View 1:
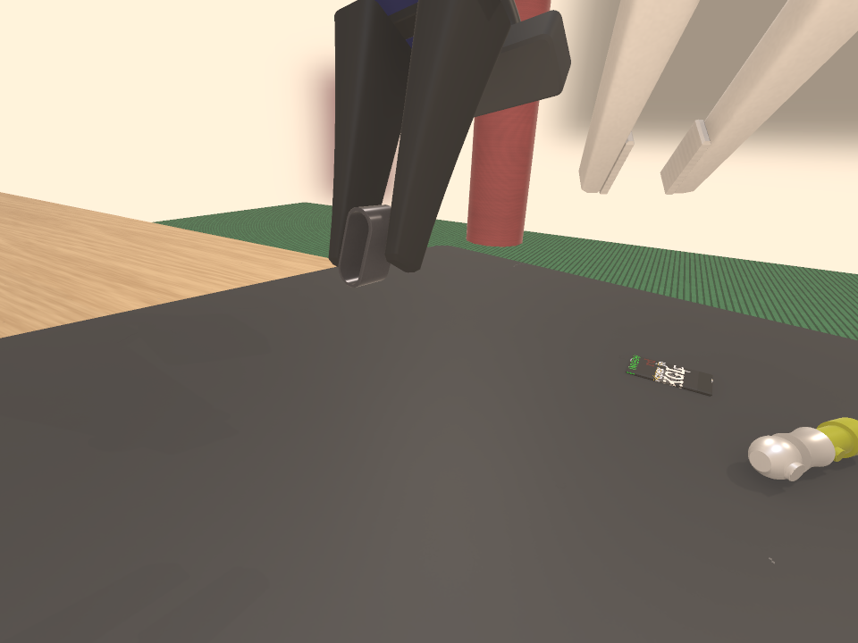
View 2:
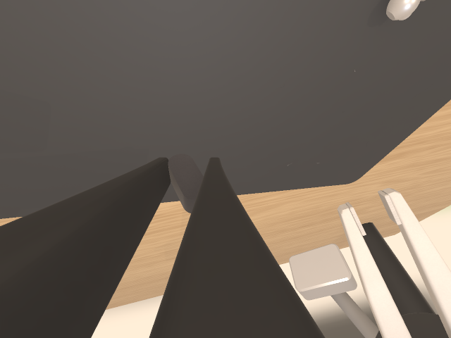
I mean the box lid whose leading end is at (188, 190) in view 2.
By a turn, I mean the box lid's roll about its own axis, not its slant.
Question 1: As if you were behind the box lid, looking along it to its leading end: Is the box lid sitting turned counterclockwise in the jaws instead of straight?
yes
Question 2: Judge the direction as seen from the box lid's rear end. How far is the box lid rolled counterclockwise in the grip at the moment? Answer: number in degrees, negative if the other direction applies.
30
